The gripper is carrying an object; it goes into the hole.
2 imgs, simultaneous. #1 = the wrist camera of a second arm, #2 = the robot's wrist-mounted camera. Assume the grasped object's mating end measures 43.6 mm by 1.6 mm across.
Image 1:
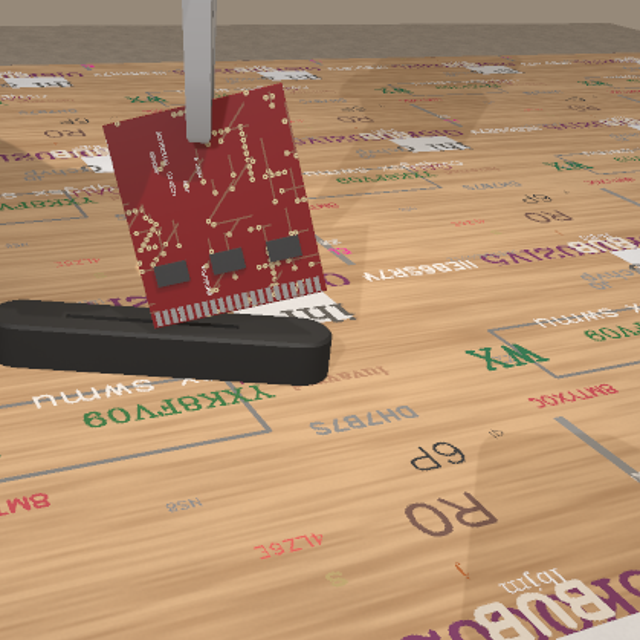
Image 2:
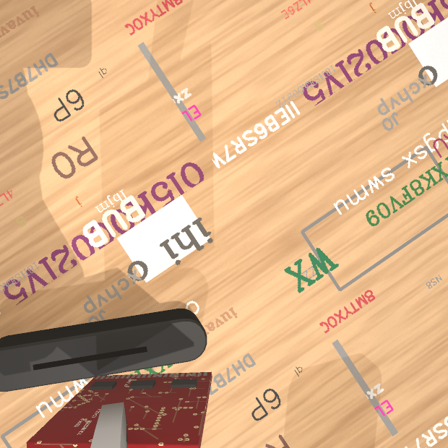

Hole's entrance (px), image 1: (152, 321)
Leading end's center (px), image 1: (240, 309)
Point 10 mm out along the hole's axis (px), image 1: (153, 285)
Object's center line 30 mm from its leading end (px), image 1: (212, 189)
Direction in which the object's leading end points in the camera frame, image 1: [0.23, 0.95, 0.22]
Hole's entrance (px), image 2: (90, 358)
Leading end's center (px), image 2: (151, 376)
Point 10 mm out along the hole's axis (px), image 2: (89, 372)
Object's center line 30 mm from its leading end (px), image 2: (130, 411)
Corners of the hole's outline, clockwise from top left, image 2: (32, 364), (146, 346), (147, 351), (33, 370)
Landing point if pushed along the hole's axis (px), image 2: (149, 365)
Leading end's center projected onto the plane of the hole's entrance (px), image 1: (238, 337)
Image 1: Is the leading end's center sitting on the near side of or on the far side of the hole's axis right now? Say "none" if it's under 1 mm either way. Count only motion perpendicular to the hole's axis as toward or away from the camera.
Near side
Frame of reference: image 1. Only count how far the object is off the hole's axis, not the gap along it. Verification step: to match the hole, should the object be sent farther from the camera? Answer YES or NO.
YES
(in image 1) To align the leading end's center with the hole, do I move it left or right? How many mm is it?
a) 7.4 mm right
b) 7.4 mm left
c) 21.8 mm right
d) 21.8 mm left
d
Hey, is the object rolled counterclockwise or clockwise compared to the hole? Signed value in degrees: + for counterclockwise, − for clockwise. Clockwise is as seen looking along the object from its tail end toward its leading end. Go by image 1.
0
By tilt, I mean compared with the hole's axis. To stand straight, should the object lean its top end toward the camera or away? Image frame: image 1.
toward
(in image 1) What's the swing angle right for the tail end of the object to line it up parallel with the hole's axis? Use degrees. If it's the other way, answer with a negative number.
16
